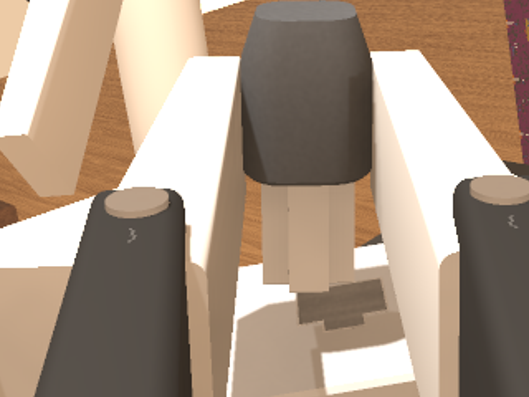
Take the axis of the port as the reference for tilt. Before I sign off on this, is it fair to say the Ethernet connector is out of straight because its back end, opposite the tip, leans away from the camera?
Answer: Yes
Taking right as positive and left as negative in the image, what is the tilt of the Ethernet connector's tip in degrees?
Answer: -8.8°
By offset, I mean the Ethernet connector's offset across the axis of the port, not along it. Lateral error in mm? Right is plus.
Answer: -4 mm
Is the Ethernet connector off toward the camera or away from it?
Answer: toward
